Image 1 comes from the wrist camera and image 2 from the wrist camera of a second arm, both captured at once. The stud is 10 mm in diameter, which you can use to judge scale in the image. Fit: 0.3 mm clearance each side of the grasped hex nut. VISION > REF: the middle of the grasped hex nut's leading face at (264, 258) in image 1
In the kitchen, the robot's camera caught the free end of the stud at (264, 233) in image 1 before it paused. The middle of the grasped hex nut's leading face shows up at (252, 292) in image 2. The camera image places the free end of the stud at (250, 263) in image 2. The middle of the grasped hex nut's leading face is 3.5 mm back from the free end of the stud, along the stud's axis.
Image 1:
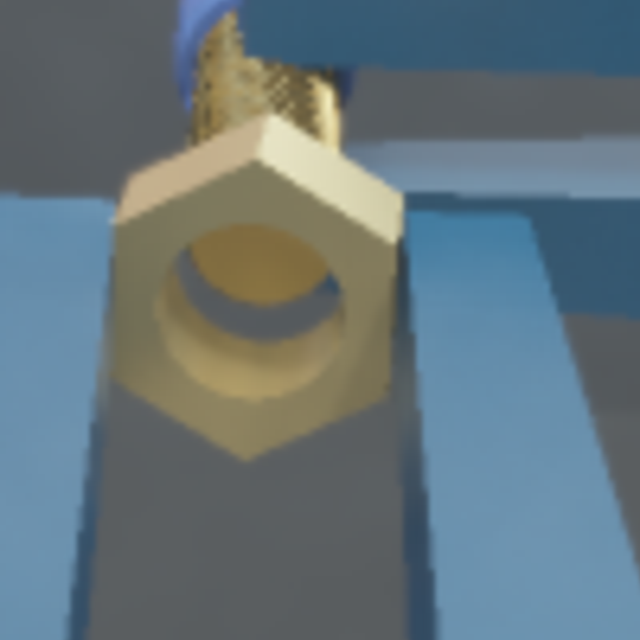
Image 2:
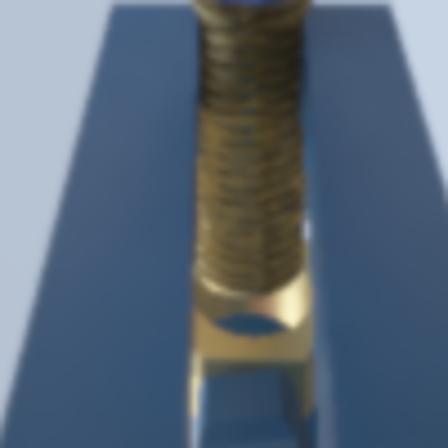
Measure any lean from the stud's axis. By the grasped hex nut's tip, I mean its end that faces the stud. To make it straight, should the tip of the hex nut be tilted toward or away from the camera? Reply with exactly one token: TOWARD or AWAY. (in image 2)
AWAY
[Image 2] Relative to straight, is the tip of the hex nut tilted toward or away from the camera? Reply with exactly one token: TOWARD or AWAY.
TOWARD
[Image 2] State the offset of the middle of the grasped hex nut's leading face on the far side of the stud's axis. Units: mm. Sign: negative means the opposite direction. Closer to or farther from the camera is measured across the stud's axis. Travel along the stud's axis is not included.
0
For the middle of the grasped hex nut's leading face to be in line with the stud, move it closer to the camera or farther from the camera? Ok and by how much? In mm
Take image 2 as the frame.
0 mm
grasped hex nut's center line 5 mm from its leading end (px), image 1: (256, 289)
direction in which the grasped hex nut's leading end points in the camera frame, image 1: [0.09, -0.36, 0.93]
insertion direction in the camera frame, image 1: [0.00, -0.38, 0.93]
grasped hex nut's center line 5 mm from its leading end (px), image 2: (251, 330)
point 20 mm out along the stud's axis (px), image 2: (248, 422)
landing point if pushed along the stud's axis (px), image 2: (252, 263)
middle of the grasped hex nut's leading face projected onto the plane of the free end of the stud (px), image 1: (264, 237)
